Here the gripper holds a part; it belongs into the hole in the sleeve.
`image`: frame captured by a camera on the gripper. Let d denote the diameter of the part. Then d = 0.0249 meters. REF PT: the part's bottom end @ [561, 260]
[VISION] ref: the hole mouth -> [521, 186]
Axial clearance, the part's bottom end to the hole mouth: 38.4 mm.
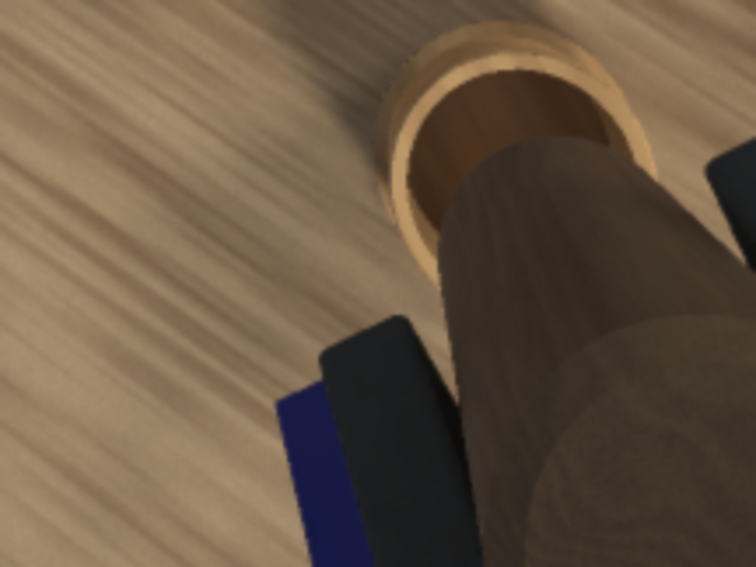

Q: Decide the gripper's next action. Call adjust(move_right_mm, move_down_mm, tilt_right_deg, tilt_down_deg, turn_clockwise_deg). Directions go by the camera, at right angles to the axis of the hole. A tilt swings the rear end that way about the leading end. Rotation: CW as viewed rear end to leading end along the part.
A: adjust(-0.6, -1.1, 0, 0, 0)
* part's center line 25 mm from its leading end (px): [594, 321]
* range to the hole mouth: 21.3 cm
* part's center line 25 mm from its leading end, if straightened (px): [593, 321]
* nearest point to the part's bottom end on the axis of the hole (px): [554, 248]
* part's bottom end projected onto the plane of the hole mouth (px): [527, 195]
